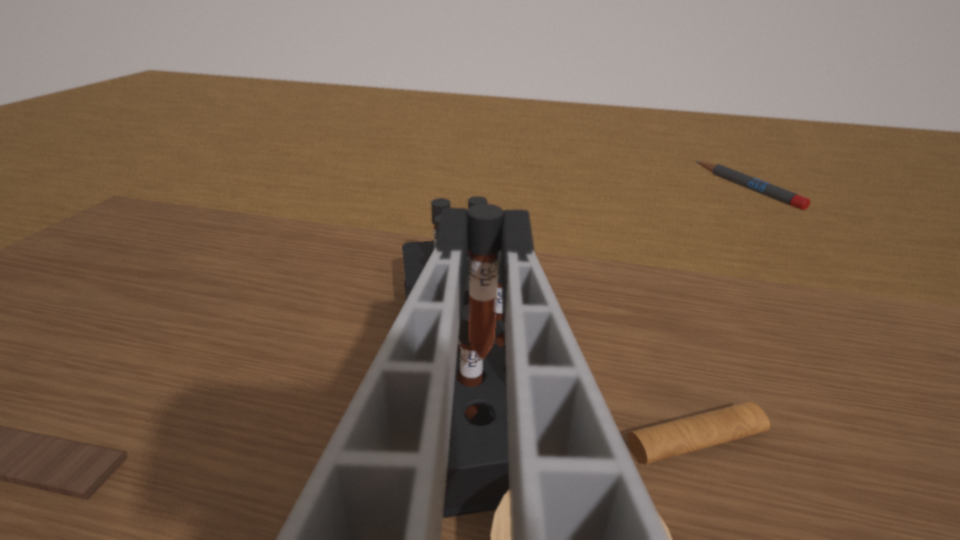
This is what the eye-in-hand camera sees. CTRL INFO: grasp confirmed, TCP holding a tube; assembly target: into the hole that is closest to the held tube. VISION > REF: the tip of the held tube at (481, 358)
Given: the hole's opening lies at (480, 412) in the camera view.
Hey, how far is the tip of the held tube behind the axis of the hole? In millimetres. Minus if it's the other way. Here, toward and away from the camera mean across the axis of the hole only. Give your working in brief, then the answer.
Tip at (481, 358), hole at (480, 412)
Gap along the axis ≈ 23.8 mm
Pushed straight in, it lands at (479, 410)
Its miss has a component of 2.3 px away from the viewer
Scale that way ≈ 2.2 px/mm
Offset = 2.3 / 2.2 = 1.0 mm
So: 1.0
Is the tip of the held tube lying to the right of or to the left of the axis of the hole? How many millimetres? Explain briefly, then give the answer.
Tip at (481, 358), hole at (480, 412)
Gap along the axis ≈ 23.8 mm
Pushed straight in, it lands at (479, 410)
Its miss has a component of 0.5 px to the left
Scale that way ≈ 2.89 px/mm
Offset = 0.5 / 2.89 = 0.2 mm
So: Left, 0.2 mm
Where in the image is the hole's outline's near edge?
(479, 425)
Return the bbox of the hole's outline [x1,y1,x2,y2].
[464, 400, 496, 425]
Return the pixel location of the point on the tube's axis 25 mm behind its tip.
(483, 294)
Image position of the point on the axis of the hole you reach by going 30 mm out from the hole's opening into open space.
(482, 345)
